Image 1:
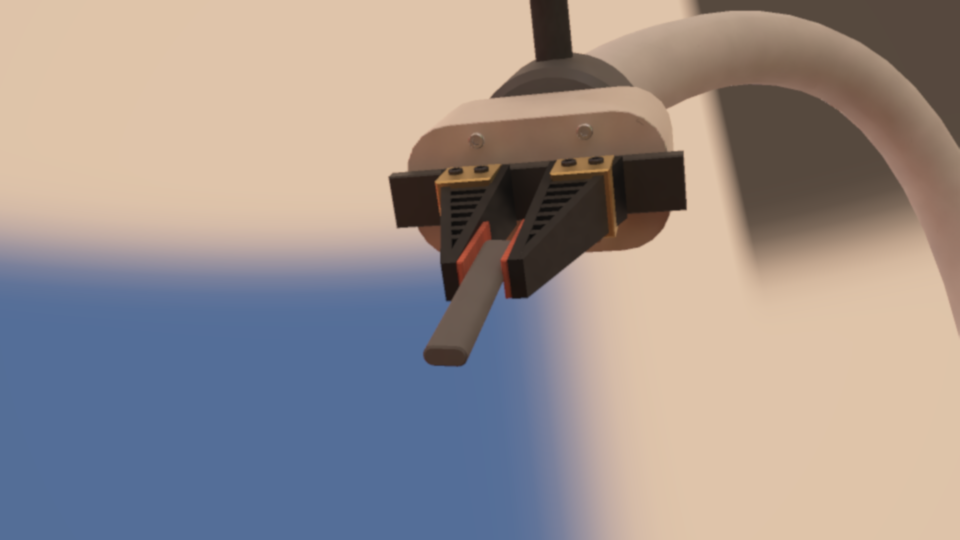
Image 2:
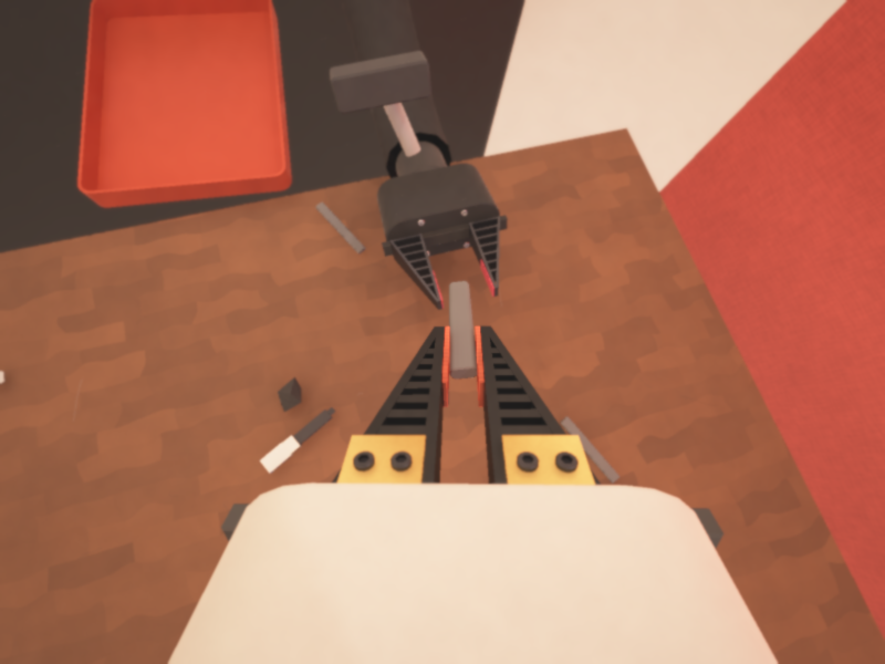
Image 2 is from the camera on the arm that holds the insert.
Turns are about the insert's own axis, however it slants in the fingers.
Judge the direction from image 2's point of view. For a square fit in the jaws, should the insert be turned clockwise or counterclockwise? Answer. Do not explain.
clockwise
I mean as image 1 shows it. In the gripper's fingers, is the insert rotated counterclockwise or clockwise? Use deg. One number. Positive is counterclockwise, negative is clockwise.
-5
